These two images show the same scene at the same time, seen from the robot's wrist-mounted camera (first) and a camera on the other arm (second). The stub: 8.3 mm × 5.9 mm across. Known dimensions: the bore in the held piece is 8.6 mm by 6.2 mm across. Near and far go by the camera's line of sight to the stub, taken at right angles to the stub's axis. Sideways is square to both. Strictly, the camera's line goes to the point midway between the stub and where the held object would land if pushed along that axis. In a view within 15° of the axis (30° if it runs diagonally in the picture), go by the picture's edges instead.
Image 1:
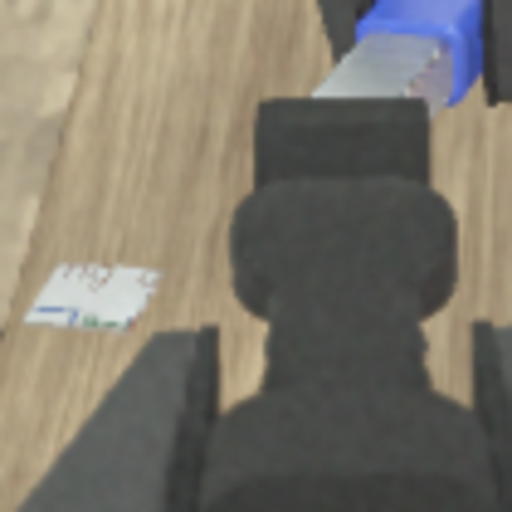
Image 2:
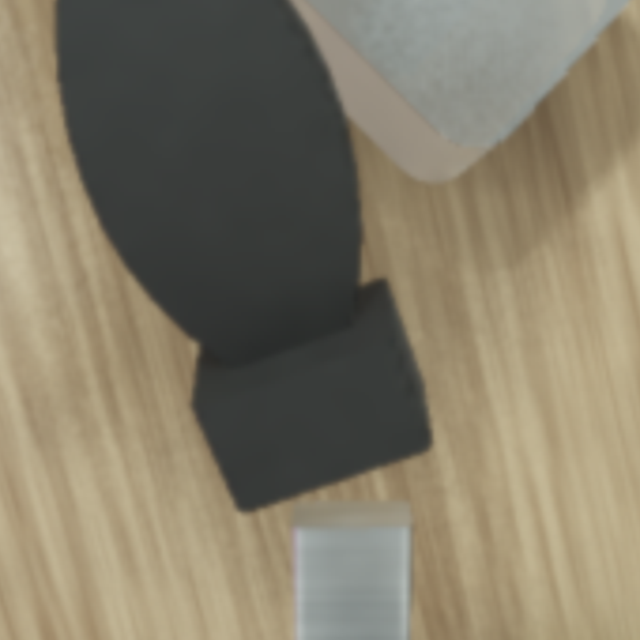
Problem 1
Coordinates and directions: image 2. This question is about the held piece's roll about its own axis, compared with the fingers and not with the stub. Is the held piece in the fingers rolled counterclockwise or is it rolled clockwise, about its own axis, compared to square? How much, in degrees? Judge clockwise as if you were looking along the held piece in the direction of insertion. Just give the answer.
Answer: 0 deg
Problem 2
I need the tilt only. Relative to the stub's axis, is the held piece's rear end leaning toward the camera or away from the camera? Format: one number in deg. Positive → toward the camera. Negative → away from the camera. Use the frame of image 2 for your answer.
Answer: 9
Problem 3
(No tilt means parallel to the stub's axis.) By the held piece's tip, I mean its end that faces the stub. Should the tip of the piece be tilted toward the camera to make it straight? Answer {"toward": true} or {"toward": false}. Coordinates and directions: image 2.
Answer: {"toward": true}
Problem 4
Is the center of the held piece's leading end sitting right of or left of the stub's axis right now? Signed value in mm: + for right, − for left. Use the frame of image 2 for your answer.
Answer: -1.2
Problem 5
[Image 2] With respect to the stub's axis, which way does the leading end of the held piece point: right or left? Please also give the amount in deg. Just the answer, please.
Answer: right, 20 deg
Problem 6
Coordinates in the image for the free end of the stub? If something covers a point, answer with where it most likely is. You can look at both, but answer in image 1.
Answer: (347, 139)
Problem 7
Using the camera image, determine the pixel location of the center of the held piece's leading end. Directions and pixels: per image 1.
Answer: (342, 165)
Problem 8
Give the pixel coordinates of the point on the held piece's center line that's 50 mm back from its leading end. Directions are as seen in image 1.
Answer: (346, 398)
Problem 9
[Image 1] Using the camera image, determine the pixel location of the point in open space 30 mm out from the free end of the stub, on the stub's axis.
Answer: (212, 306)
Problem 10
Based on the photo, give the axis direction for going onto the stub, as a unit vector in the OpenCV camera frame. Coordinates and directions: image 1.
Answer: [0.33, -0.44, 0.83]
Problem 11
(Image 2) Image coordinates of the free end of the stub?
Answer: (351, 514)
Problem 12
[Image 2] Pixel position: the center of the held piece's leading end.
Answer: (334, 448)
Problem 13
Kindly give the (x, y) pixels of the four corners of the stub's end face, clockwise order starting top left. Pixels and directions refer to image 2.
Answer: (293, 501), (409, 500), (412, 527), (291, 528)
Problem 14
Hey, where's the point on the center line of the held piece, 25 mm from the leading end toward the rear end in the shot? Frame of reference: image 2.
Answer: (192, 93)
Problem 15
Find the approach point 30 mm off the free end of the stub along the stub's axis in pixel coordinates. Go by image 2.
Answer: (349, 50)
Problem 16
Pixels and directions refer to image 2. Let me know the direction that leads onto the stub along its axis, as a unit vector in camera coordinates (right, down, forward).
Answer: [0.01, 0.90, 0.44]
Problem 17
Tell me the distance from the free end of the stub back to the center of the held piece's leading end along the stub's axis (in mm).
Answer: 4.7 mm
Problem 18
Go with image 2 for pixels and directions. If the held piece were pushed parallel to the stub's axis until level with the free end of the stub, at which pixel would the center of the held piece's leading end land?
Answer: (334, 513)
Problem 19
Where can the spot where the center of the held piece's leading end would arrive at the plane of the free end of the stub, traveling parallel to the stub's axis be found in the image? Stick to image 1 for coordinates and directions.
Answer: (361, 142)
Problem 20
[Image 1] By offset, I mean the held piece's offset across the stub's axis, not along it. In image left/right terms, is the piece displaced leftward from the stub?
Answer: No
